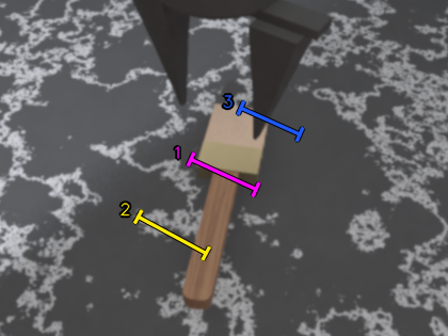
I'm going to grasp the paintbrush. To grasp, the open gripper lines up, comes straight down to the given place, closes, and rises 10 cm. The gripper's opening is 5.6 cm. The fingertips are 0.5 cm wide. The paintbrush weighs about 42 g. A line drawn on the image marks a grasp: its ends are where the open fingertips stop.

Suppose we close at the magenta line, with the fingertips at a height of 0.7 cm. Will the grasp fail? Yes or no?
No
